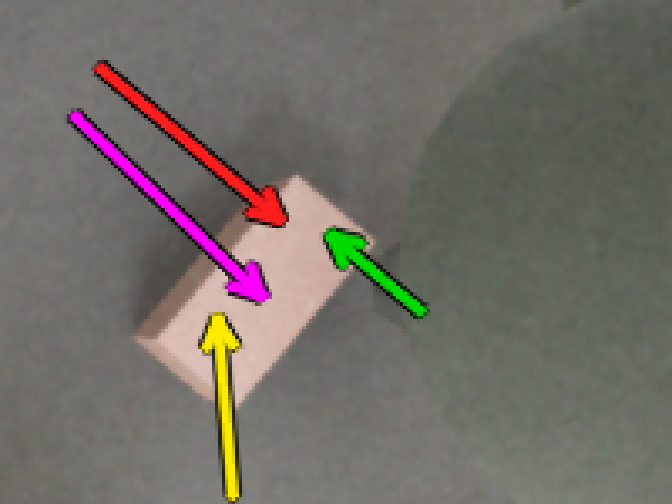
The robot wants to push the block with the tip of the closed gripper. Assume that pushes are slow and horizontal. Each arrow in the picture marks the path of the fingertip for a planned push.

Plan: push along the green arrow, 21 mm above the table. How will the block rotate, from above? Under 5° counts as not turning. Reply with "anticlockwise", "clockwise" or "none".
anticlockwise
